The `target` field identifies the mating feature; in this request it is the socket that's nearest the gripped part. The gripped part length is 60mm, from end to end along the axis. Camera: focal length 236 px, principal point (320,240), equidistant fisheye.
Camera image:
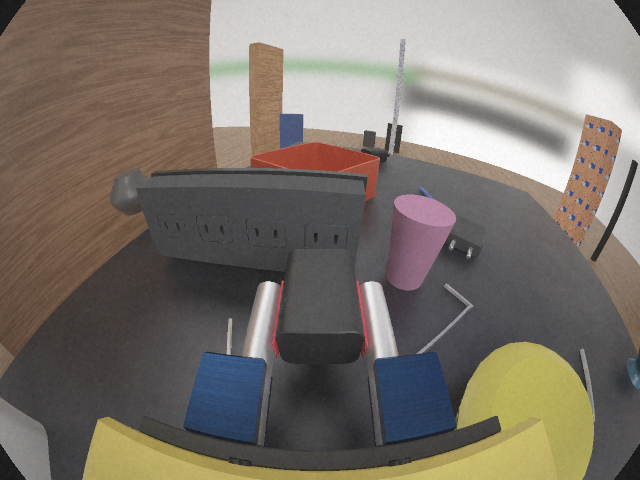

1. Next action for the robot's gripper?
Tilt the gripped part's rear end 5 degrees to the left, pivoting on its tip. Roll it 2 degrees clockwise, as seen from its rear end. Move the gripped part 2.4 mm to the right and 6.8 mm further from the camera. Then push it straight in.
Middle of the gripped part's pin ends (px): (320,249)
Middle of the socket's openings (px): (325,238)
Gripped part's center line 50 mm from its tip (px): (320,328)
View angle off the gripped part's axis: 38 degrees
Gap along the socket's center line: 20.6 mm
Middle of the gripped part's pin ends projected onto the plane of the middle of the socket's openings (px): (322,229)
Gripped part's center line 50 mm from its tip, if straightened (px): (308,327)
